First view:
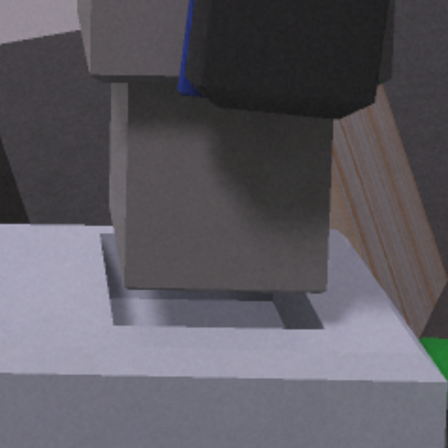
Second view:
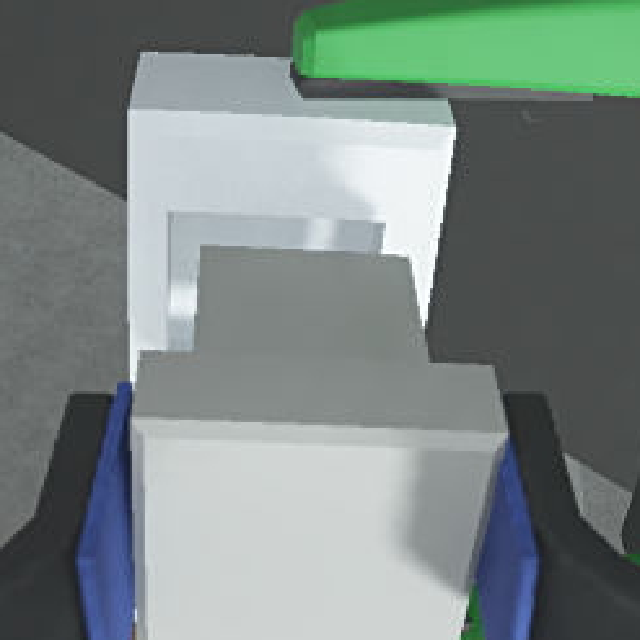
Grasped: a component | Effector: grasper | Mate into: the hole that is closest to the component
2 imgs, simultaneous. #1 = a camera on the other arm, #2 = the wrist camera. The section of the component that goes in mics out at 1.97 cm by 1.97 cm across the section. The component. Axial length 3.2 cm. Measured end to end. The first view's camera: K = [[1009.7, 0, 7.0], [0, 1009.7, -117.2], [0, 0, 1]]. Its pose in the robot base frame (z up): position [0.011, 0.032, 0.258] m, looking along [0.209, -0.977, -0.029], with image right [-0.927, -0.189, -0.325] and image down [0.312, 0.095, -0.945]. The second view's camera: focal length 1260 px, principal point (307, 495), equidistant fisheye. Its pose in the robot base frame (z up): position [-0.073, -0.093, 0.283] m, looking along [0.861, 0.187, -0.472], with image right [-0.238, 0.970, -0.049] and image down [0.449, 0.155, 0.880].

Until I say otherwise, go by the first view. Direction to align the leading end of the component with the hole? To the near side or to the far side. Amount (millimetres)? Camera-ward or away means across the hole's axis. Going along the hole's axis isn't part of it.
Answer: 2.6 mm to the far side

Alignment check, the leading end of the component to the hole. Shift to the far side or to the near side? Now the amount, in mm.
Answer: 2.6 mm to the far side

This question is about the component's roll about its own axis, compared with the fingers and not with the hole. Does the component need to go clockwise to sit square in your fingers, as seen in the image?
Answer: No

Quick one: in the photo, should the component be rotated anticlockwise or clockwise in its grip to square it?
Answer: It should be rotated anticlockwise in its grip.

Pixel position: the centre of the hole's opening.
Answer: (201, 276)

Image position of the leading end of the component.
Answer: (207, 248)

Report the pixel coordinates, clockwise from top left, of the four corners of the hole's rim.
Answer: (99, 233), (274, 236), (325, 329), (113, 325)

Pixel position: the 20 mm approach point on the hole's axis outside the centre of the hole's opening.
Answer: (206, 100)

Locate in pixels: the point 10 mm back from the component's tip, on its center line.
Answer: (210, 157)

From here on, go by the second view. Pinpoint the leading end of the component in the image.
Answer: (297, 332)

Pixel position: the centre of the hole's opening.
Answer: (270, 306)

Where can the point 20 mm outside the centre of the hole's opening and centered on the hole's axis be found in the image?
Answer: (272, 432)

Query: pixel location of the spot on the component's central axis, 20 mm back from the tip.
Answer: (303, 466)

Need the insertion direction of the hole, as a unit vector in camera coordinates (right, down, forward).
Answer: [-0.03, -0.68, 0.74]

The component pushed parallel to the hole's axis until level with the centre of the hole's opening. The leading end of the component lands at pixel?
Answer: (296, 306)

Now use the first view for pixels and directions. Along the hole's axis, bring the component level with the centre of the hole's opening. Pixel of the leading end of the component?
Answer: (206, 288)
